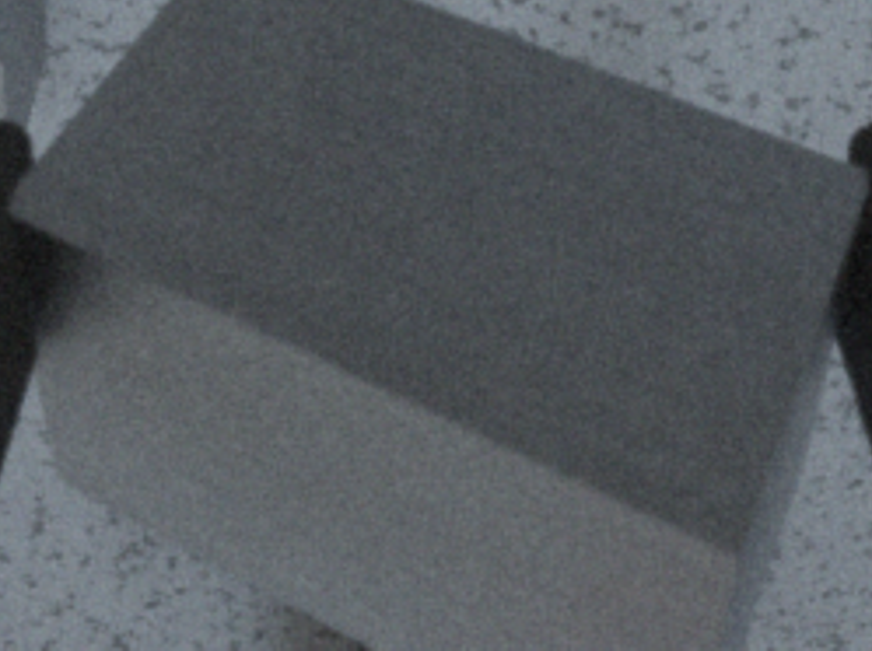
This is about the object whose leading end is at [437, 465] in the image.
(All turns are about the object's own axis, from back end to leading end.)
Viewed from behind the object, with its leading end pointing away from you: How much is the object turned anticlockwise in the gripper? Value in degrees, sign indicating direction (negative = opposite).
-26.4
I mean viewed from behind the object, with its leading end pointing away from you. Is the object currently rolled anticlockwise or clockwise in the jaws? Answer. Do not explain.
Clockwise
